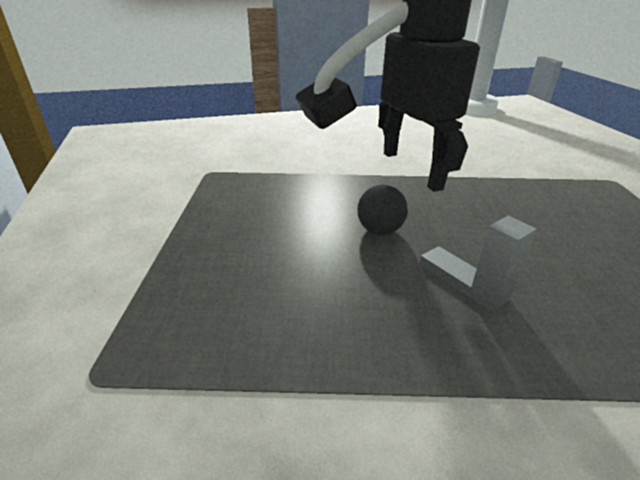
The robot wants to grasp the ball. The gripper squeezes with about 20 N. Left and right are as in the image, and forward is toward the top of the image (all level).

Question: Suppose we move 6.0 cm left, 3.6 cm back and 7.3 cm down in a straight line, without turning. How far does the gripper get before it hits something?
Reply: About 8.6 cm
